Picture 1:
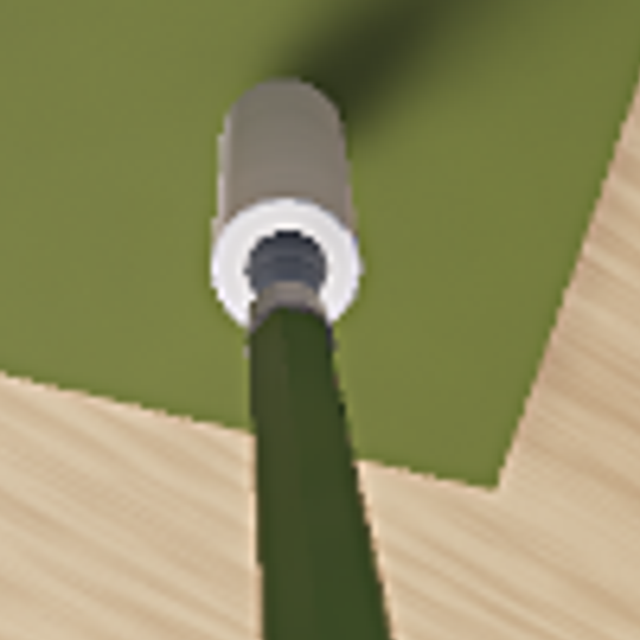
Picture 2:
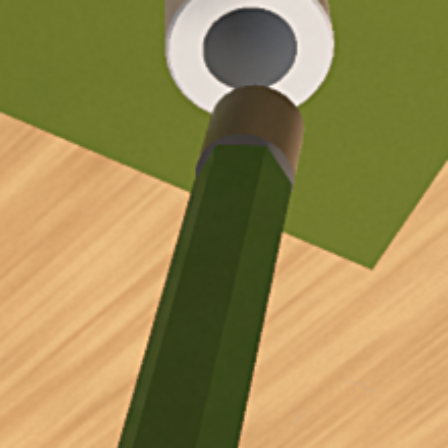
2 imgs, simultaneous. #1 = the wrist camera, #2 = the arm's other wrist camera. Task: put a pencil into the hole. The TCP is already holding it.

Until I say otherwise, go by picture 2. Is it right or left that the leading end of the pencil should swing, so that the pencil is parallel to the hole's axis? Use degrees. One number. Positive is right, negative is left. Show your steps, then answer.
Leading end at [257, 123]
50 mm back along its center line: [187, 408]
If it were straight, that would be at [284, 440]
The difference has a component of 94.2 px left
At about 12.44 px/mm, that's 94.2 / 12.44 = 7.6 mm
Its back end leans asin(7.6 / 50) = 9° that way, so its leading end points right
Answer: -9
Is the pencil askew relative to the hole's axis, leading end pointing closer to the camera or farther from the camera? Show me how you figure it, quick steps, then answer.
If it were straight, the pencil would be seen about 31° from end-on
It's seen about 28° from end-on
Its back end leans 31 - 28 = 3° closer to the camera, so its leading end points farther from the camera
Answer: farther
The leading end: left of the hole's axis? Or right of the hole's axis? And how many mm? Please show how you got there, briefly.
Leading end at [257, 123], hole at [249, 49]
Gap along the axis ≈ 15.1 mm
Pushed straight in, it lands at [251, 50]
Its miss has a component of 1.7 px right
Scale that way ≈ 9.46 px/mm
Offset = 1.7 / 9.46 = 0.2 mm
Answer: right, 0.2 mm
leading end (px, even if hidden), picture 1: [287, 320]
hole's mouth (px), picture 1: [286, 269]
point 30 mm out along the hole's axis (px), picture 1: [289, 374]
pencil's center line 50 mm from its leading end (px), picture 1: [305, 457]
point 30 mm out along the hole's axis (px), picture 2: [262, 203]
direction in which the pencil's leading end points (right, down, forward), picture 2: [0.16, -0.52, 0.84]
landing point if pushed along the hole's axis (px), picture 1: [286, 271]
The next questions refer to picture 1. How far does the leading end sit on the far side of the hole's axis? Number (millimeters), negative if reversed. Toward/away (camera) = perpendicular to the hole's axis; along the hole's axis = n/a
0.2
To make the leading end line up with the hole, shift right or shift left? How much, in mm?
right, 0.1 mm
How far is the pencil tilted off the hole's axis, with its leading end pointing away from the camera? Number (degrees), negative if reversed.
9
